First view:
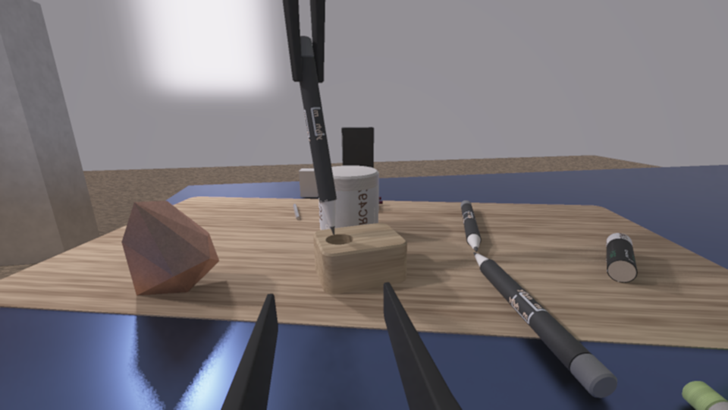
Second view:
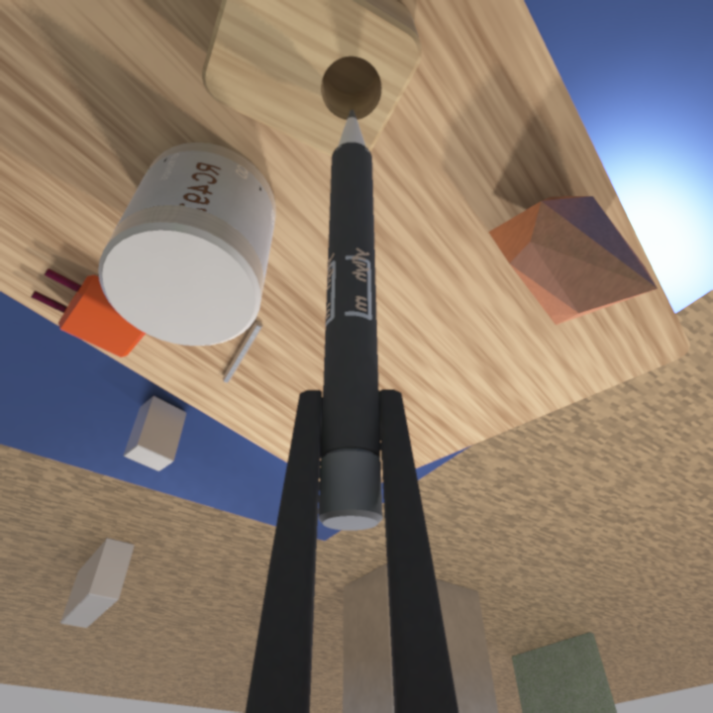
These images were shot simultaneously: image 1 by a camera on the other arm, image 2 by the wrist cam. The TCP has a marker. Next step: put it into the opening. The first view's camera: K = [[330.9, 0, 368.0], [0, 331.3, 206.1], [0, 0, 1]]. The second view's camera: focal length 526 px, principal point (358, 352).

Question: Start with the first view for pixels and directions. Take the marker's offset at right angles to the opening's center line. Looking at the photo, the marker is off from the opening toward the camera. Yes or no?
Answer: No

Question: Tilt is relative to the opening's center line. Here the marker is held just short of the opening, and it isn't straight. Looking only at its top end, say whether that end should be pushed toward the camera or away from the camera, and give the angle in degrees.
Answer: Toward the camera, 10°

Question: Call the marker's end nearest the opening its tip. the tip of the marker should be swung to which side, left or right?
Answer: left

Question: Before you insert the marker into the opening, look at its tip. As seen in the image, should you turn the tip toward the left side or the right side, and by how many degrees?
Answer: The left side, 7 degrees

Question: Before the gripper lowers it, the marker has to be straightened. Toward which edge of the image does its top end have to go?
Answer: Right

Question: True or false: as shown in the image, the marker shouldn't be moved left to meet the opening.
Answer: True

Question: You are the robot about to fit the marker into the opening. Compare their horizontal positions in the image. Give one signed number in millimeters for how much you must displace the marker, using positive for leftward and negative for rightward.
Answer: -4.2 mm

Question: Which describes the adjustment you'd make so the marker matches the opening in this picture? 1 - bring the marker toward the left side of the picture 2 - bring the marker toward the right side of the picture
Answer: 2
